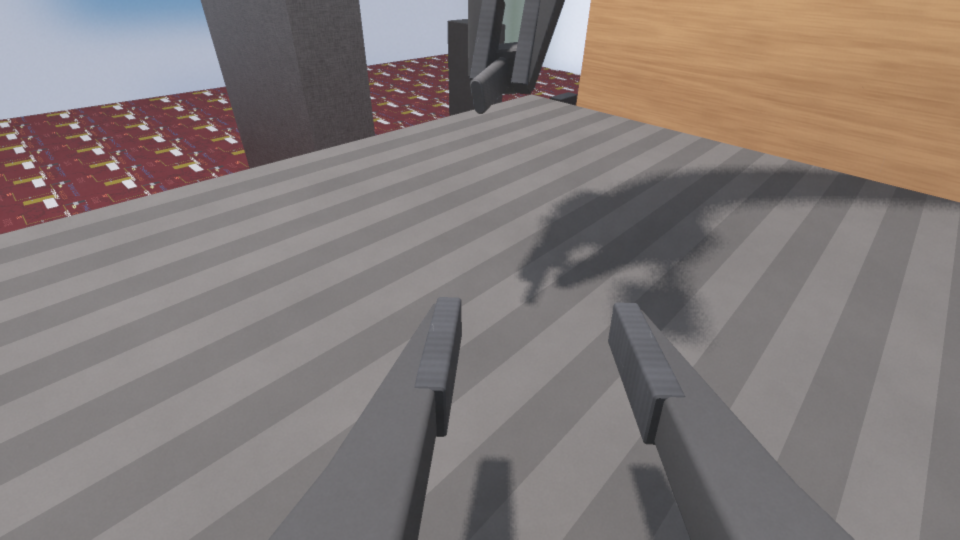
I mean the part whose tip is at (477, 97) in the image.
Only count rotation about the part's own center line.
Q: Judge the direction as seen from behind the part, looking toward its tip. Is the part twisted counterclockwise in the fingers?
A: No

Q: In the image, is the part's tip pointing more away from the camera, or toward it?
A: Toward
